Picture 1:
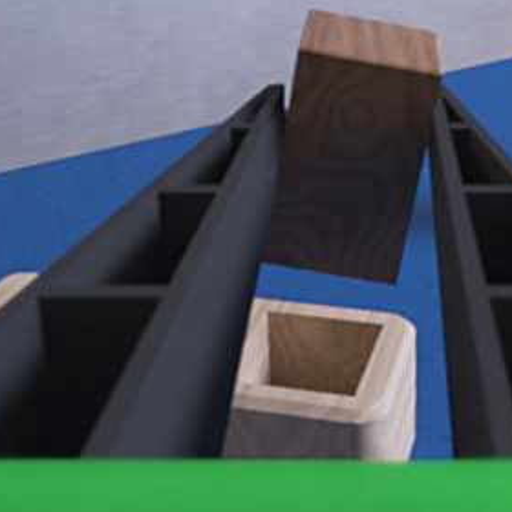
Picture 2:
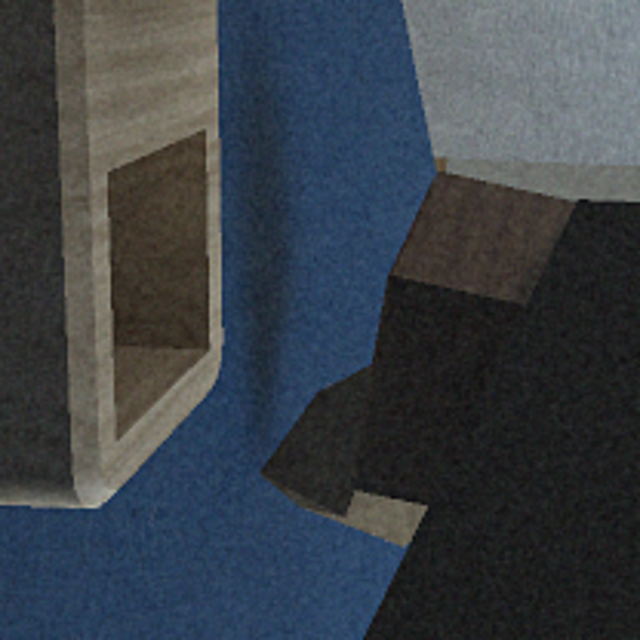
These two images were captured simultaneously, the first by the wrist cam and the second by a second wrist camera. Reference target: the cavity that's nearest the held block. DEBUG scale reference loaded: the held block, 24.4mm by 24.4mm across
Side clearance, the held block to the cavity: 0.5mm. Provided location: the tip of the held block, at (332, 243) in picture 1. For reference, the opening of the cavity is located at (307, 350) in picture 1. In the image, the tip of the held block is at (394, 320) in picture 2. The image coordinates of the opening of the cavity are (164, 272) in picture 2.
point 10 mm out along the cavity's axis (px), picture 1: (306, 306)
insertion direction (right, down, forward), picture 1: [0.00, 0.95, 0.32]
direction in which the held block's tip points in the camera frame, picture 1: [-0.19, 0.92, 0.34]
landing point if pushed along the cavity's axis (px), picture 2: (174, 311)

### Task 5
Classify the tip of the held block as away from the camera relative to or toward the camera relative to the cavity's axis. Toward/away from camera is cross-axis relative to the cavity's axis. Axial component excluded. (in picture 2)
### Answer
away

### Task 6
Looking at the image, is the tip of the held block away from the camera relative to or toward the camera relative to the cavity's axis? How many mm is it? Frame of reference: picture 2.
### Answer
away, 4 mm
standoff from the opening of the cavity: 23 mm

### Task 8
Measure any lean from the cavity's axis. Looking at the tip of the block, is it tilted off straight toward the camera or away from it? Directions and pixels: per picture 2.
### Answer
Toward

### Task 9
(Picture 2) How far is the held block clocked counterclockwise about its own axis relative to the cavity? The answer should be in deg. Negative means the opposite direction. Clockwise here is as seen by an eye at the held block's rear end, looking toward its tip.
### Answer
+12
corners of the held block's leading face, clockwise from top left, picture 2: (434, 175), (400, 355), (350, 481), (387, 276)
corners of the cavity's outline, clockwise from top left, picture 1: (266, 310), (384, 324), (354, 397), (222, 380)
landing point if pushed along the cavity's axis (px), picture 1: (334, 347)

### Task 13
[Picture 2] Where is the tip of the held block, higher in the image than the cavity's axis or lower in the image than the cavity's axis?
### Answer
lower
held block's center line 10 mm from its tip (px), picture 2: (489, 341)
